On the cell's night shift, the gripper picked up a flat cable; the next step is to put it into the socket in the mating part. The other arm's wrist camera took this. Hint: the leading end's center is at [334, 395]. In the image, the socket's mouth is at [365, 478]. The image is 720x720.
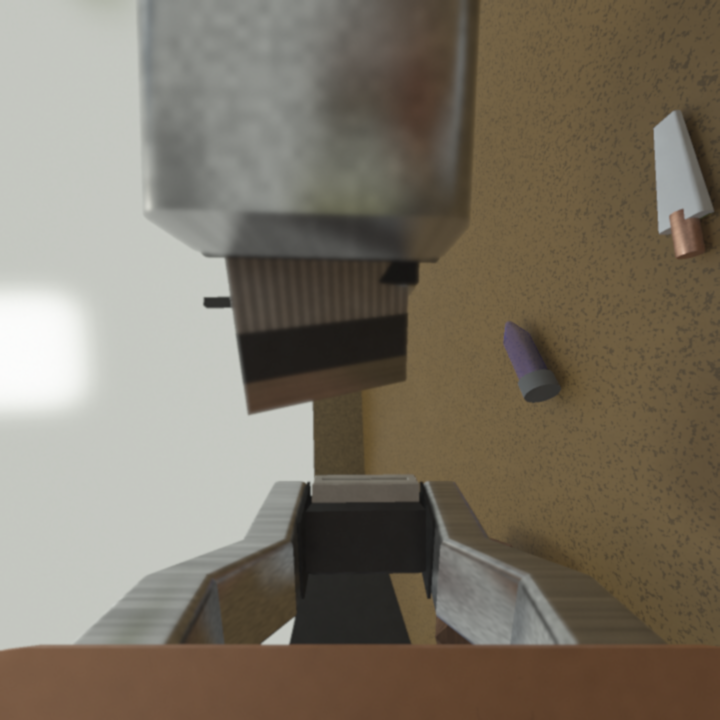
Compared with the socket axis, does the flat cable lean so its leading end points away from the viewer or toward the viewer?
Away
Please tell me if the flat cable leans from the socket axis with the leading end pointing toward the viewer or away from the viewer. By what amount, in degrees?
Away, 19 deg
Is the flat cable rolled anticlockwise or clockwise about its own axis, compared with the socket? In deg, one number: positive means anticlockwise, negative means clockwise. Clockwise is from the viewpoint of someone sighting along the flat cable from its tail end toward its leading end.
+24
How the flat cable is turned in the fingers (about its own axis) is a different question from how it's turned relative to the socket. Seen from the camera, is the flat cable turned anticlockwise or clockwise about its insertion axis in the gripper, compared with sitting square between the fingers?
Anticlockwise
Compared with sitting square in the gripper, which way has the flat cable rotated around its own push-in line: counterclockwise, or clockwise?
It has rotated counterclockwise, by 24 degrees.
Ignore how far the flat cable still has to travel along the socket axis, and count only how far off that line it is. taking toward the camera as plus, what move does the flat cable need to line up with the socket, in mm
-45.6 mm
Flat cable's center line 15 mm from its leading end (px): [328, 280]
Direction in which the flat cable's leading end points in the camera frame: [0.02, 0.94, 0.33]
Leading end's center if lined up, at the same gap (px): [364, 376]
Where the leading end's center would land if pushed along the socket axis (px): [334, 602]
